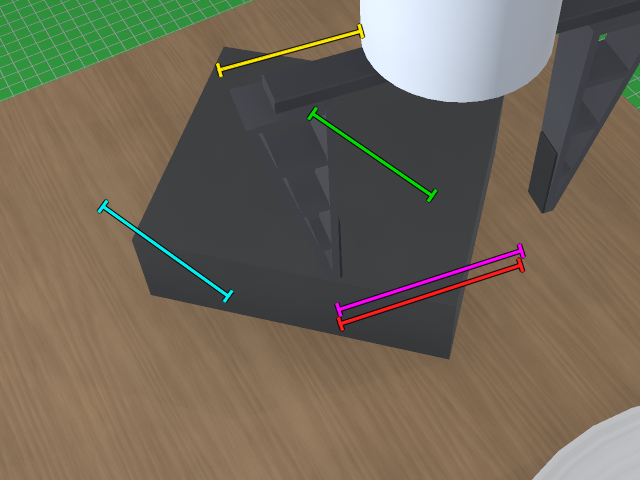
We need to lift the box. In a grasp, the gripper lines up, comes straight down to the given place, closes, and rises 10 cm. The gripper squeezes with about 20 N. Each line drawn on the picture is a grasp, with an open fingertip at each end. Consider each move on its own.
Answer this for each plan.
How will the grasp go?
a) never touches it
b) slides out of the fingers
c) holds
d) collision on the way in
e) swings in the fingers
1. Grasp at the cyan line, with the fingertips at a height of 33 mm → b
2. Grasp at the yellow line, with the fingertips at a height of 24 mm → a
